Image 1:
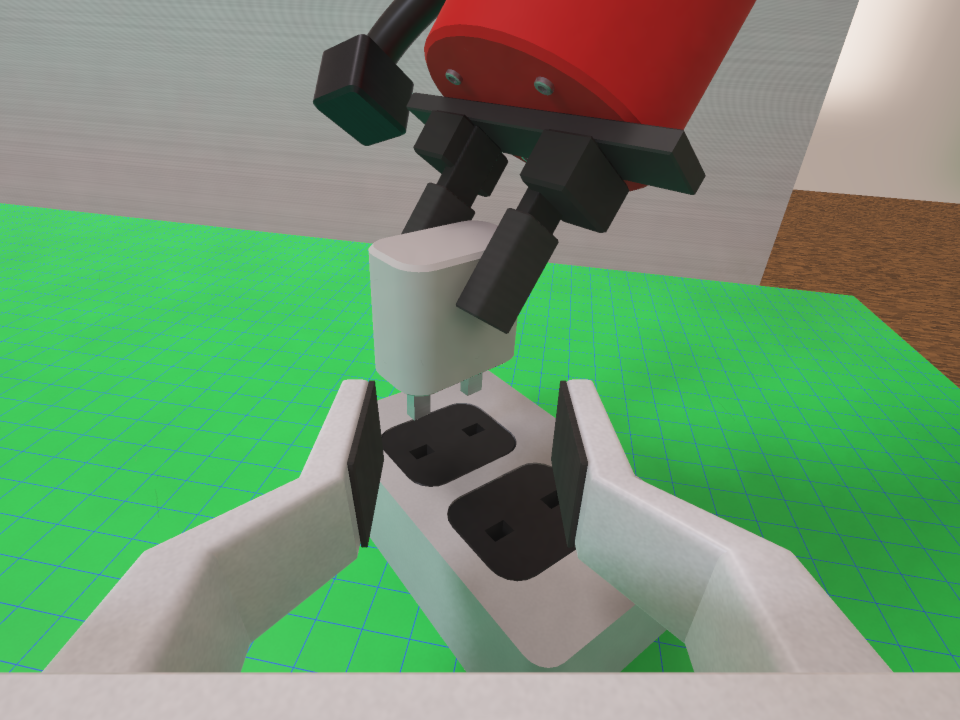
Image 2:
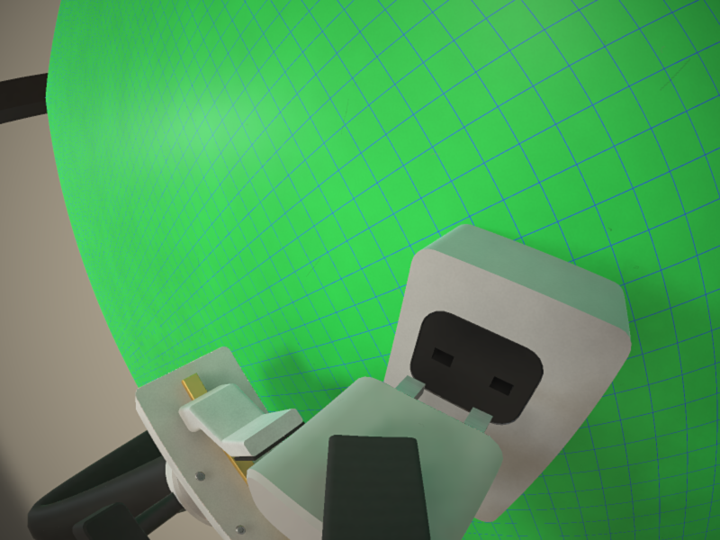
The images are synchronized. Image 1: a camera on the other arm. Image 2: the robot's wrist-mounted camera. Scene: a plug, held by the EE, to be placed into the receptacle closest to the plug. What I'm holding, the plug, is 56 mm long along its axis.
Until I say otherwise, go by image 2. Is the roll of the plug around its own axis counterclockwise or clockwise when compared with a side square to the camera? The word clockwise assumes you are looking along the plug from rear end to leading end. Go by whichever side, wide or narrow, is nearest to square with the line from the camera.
counterclockwise

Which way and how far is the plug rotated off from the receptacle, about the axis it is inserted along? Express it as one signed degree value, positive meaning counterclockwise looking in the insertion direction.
+3.3°

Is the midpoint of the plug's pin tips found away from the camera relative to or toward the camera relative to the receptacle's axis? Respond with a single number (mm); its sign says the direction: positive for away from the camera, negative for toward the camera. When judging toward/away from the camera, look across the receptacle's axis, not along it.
-0.1
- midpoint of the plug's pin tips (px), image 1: (445, 402)
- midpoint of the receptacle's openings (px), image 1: (448, 440)
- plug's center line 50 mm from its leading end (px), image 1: (449, 261)
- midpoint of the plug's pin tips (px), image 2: (448, 399)
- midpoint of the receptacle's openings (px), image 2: (471, 371)
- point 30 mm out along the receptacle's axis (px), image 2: (432, 432)
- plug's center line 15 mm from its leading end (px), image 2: (423, 432)
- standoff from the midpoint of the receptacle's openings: 16.5 mm
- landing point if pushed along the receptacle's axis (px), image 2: (467, 369)
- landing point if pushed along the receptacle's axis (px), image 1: (444, 441)
